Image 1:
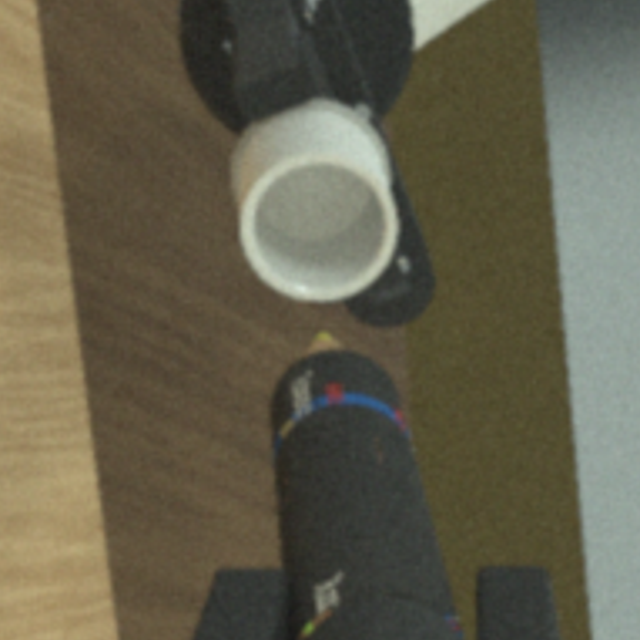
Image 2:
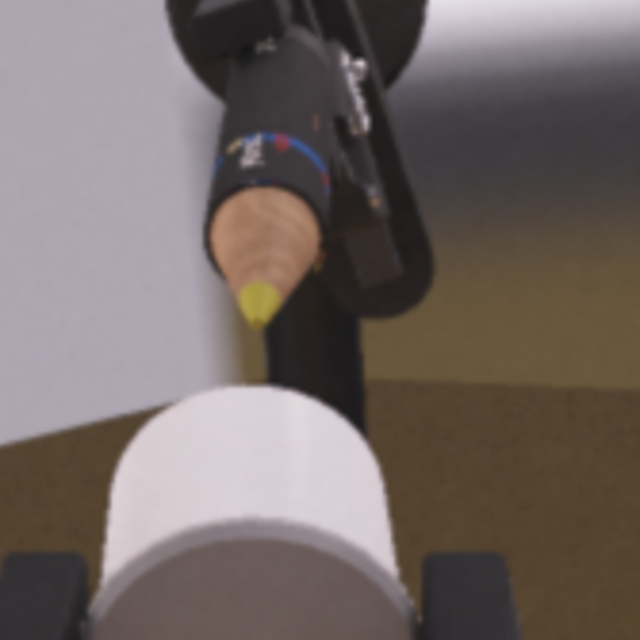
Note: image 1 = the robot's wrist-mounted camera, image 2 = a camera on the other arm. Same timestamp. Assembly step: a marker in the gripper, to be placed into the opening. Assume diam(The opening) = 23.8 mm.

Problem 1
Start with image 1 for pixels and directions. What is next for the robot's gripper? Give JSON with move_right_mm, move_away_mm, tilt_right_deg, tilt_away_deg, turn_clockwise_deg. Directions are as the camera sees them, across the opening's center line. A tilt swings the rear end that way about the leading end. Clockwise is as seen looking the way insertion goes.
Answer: {"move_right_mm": 2.3, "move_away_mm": 1.2, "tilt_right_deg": -1, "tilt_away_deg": 4, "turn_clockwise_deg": 0}
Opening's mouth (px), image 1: (319, 228)
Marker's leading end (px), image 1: (322, 338)
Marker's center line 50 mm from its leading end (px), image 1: (347, 480)
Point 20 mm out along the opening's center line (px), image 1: (326, 269)
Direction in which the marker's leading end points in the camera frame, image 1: [-0.16, -0.43, 0.89]
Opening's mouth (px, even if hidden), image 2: (248, 507)
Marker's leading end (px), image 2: (257, 323)
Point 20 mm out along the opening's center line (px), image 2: (246, 418)
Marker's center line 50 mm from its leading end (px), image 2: (270, 180)
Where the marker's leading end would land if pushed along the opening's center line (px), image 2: (265, 523)
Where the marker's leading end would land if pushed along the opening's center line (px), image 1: (306, 224)
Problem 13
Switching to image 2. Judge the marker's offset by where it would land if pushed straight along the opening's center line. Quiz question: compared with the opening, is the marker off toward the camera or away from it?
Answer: Away from it
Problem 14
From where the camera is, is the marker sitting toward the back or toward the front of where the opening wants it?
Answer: back
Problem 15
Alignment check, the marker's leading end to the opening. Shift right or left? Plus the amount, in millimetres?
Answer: Left, 1.7 mm
